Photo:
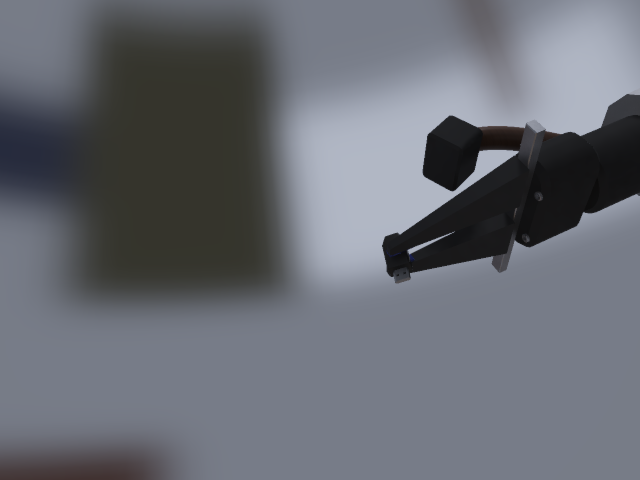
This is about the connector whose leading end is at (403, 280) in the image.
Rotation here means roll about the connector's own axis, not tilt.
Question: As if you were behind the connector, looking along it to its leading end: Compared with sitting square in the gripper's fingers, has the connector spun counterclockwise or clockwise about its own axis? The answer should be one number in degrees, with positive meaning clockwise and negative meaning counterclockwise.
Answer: 16
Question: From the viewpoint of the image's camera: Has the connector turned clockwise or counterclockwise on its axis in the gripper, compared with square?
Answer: counterclockwise
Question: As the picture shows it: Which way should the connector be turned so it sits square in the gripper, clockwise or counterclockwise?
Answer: clockwise
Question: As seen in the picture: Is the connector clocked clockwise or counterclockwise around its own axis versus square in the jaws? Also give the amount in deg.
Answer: counterclockwise, 16°
